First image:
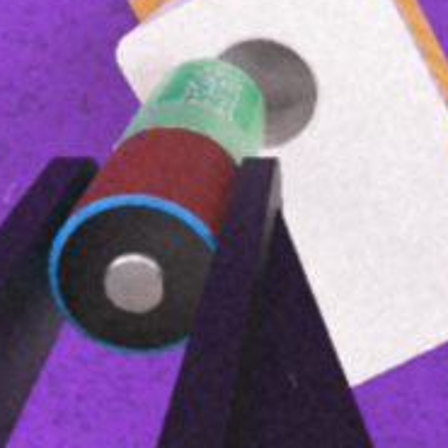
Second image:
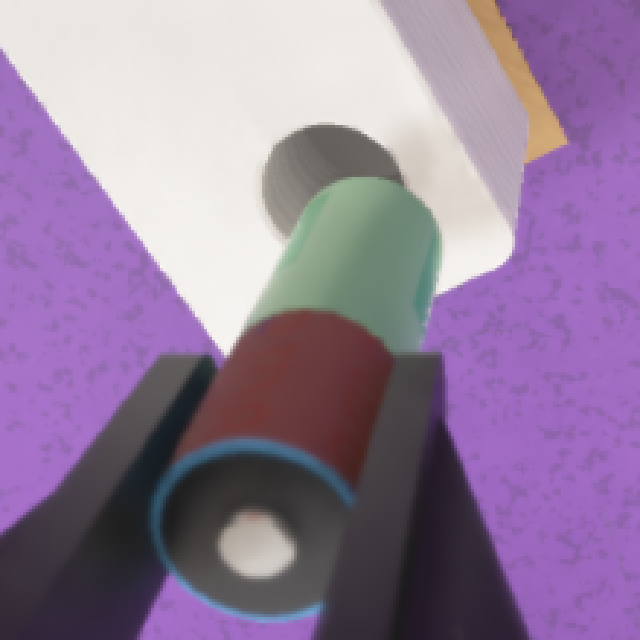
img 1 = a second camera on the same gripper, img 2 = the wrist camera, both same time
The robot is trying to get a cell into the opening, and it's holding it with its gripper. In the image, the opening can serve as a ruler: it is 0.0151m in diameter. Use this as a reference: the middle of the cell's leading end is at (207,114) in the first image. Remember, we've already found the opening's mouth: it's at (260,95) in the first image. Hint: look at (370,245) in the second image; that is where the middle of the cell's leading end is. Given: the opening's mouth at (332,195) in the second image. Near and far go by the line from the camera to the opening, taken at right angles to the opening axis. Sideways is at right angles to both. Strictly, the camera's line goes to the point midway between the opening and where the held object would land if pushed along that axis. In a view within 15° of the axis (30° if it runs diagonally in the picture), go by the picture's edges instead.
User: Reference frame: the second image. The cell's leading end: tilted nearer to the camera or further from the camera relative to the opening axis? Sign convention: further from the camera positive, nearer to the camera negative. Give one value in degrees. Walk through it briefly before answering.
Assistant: If it were straight, the cell would be seen about 26° from end-on
It's seen about 24° from end-on
Its back end leans 26 - 24 = 2° nearer to the camera, so its leading end points further from the camera
Answer: 2
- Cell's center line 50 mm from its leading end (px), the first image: (137,279)
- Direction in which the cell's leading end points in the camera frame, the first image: [-0.05, -0.34, 0.94]
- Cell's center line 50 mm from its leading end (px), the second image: (258,537)
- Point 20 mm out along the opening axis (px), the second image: (296,280)
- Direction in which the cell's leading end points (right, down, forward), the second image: [0.00, -0.48, 0.88]
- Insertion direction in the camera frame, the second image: [0.00, -0.52, 0.85]
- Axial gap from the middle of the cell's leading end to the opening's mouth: 11.8 mm
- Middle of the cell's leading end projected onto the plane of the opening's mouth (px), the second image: (386,198)
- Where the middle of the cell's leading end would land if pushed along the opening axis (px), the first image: (217,94)
